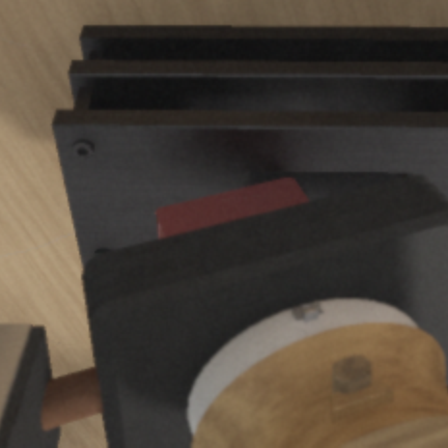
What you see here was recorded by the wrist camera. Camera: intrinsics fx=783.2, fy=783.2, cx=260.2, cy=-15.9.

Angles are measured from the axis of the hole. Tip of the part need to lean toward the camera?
Yes

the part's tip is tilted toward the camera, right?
no

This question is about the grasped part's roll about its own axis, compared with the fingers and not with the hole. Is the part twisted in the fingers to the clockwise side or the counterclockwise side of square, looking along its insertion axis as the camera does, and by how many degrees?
the counterclockwise side, 3 degrees

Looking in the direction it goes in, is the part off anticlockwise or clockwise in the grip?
anticlockwise

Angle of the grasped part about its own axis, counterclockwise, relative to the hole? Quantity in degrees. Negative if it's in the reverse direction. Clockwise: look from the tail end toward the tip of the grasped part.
0

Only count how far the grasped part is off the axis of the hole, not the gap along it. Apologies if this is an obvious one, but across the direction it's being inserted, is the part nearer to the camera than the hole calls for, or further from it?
nearer

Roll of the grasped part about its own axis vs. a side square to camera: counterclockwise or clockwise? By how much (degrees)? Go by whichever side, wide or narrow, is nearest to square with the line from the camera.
clockwise, 19°

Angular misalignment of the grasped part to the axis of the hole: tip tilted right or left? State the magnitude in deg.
left, 20°

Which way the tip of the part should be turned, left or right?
It should be turned to the right.

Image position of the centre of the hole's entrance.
(327, 197)

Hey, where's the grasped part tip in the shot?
(226, 211)

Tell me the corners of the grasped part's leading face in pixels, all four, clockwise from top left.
(157, 208), (288, 177), (289, 215), (162, 247)

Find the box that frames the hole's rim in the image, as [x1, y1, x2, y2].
[249, 174, 408, 219]

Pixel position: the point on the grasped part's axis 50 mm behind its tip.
(331, 421)

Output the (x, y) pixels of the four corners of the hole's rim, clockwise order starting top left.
(249, 174), (408, 175), (401, 219), (250, 218)

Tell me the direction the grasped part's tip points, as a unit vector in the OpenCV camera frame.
[-0.33, -0.31, 0.89]

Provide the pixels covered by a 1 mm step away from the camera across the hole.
3.3

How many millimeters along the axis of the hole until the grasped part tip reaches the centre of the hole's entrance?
6.4 mm

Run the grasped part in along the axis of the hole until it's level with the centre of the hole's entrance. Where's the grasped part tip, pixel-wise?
(227, 185)
